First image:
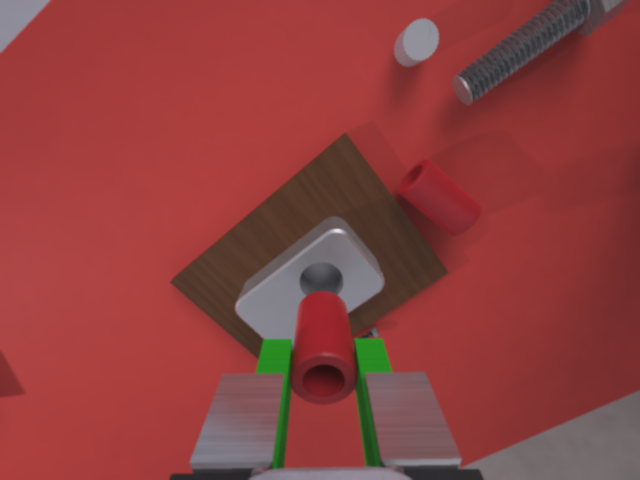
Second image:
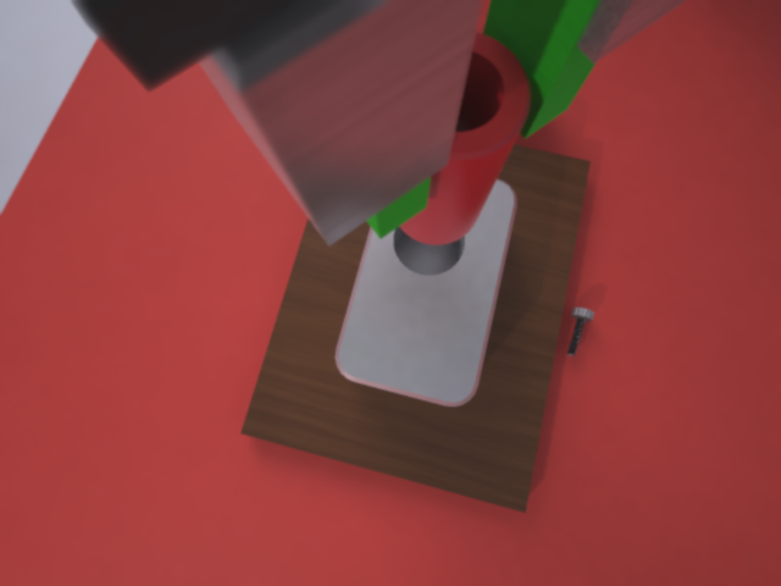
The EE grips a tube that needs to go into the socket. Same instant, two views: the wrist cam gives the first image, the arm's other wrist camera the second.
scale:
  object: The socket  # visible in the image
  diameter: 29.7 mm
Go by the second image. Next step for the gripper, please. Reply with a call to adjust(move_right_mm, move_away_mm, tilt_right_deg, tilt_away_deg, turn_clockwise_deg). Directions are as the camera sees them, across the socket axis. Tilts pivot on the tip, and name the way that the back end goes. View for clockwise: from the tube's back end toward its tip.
adjust(0.1, 0.0, 0, 0, 0)
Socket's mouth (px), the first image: (321, 282)
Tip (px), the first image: (322, 313)
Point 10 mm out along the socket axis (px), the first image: (321, 289)
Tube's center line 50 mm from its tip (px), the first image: (323, 381)
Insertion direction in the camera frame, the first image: [-0.02, -0.38, 0.93]
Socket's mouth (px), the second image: (429, 240)
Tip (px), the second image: (436, 202)
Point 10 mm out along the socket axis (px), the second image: (430, 231)
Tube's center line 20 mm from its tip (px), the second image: (442, 170)
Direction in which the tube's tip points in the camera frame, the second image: [0.02, 0.18, 0.98]
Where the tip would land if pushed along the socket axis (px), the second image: (428, 240)
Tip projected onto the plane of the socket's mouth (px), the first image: (321, 282)
